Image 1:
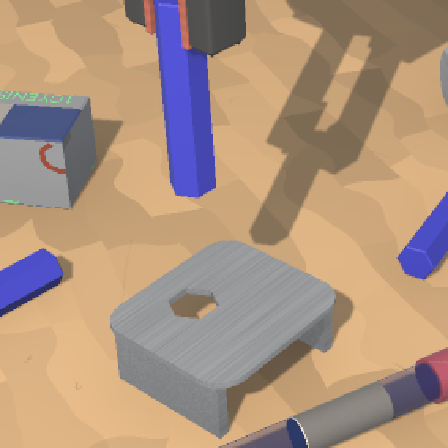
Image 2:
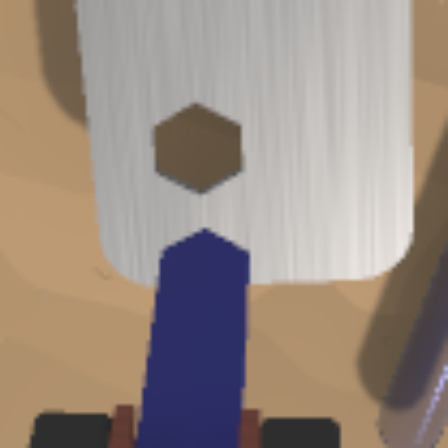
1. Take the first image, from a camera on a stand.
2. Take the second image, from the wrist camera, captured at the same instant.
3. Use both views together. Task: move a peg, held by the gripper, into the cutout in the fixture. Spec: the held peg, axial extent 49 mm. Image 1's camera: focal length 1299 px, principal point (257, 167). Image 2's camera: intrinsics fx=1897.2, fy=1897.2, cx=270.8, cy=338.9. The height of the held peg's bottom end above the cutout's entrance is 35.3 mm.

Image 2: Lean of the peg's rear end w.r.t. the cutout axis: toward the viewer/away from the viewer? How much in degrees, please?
Away, 1°
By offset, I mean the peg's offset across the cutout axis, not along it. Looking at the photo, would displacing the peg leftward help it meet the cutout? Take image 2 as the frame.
Yes
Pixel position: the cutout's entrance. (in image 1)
(193, 303)
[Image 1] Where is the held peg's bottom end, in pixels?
(193, 186)
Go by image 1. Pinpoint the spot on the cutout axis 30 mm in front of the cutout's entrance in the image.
(185, 202)
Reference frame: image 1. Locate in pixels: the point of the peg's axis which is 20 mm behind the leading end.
(187, 111)
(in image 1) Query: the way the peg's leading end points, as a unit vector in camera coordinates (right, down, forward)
[0.04, 0.84, 0.55]
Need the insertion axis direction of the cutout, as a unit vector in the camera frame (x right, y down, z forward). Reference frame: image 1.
[0.03, 0.84, 0.54]
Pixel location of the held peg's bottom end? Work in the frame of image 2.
(205, 271)
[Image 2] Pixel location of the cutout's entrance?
(198, 149)
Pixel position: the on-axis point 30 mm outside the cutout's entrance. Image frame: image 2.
(186, 254)
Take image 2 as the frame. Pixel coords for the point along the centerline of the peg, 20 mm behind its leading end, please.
(197, 363)
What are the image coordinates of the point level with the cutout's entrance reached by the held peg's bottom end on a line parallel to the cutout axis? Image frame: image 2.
(217, 145)
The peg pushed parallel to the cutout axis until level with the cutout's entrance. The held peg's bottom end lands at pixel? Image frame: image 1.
(201, 306)
